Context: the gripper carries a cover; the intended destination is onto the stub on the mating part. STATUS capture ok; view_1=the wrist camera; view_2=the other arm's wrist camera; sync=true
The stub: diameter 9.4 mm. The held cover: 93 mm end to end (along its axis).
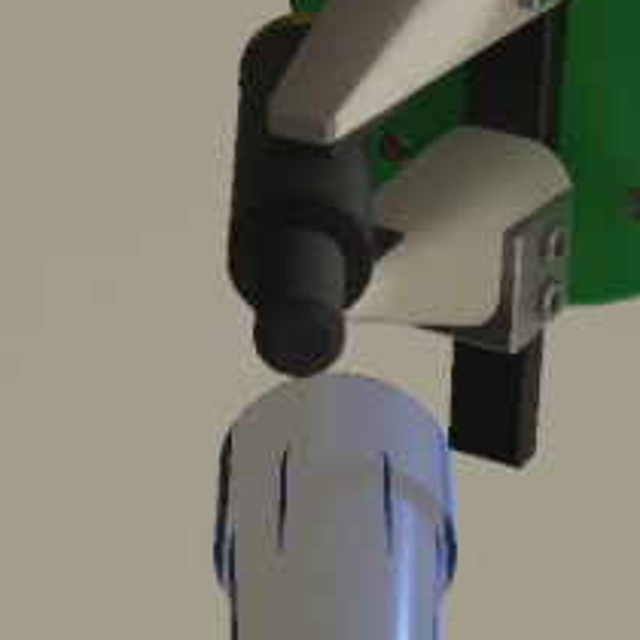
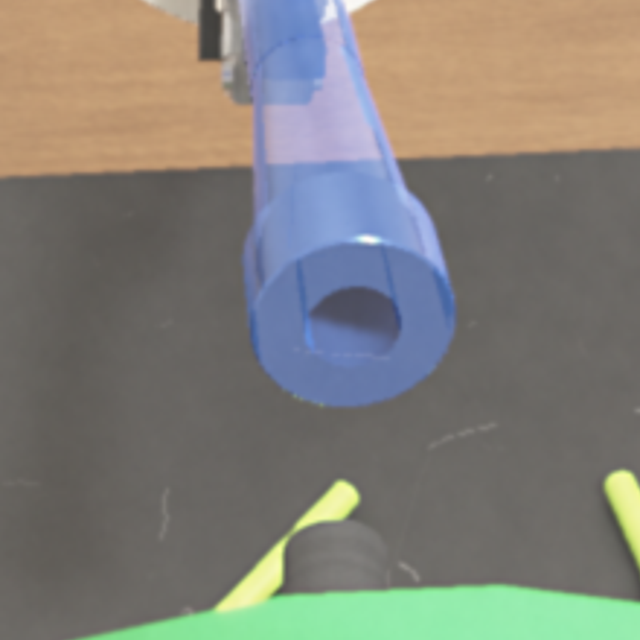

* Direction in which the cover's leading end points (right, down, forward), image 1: [0.00, -0.65, 0.76]
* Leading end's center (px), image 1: (335, 469)
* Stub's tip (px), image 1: (299, 343)
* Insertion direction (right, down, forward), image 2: [-0.02, 0.63, -0.78]

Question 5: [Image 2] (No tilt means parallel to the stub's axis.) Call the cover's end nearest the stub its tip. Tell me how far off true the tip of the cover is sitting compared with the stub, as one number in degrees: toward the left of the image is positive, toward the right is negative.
-5°

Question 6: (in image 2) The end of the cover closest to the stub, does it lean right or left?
It leans right.
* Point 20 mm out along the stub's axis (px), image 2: (331, 404)
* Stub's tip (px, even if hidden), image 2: (334, 546)

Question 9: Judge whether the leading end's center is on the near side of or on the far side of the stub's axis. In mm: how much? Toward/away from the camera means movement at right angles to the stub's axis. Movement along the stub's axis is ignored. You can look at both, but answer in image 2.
3.2 mm to the near side

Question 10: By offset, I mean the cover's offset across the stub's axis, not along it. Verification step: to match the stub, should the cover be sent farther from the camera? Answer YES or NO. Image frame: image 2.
YES
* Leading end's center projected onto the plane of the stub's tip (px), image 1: (333, 324)
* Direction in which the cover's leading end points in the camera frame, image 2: [0.07, 0.63, -0.78]
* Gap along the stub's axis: 28.3 mm
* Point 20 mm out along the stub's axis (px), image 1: (297, 442)
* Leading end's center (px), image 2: (353, 327)
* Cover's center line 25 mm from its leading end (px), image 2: (329, 199)
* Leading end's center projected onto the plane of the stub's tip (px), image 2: (361, 518)
